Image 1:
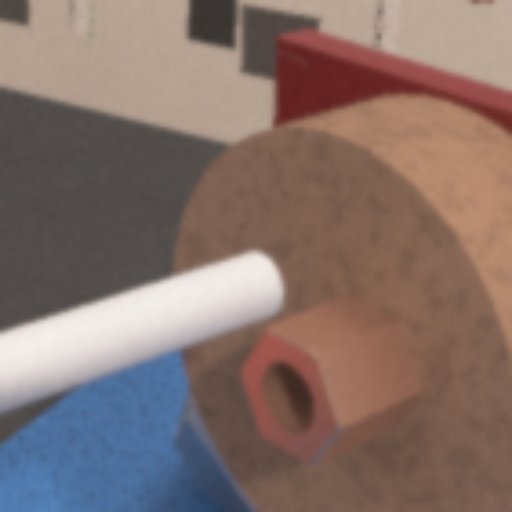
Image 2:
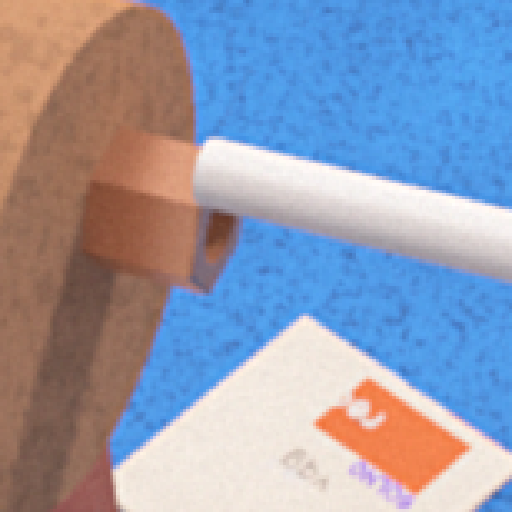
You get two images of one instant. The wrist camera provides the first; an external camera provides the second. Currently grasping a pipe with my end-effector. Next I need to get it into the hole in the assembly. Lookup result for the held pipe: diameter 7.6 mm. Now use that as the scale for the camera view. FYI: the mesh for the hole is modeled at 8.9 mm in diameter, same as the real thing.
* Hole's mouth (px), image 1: (287, 397)
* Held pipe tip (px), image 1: (260, 284)
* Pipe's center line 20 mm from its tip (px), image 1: (120, 332)
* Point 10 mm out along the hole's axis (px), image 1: (223, 425)
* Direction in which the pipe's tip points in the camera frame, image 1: [0.79, -0.27, 0.55]
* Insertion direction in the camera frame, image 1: [0.79, -0.28, 0.55]
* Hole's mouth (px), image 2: (220, 225)
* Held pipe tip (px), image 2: (206, 171)
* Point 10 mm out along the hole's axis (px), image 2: (301, 246)
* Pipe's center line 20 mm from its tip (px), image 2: (371, 213)
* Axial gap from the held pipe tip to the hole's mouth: 1.2 mm
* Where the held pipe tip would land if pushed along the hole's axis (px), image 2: (196, 169)
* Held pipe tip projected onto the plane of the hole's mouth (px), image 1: (267, 281)

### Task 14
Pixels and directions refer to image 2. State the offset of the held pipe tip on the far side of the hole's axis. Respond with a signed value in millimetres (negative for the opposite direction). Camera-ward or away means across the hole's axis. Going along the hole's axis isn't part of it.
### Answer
-12.9

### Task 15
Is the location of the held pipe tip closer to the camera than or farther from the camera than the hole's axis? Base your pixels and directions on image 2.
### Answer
Closer

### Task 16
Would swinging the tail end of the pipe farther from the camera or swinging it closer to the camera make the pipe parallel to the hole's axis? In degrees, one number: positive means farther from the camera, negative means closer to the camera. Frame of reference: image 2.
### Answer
1

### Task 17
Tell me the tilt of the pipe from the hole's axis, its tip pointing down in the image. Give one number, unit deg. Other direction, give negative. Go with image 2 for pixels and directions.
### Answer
0
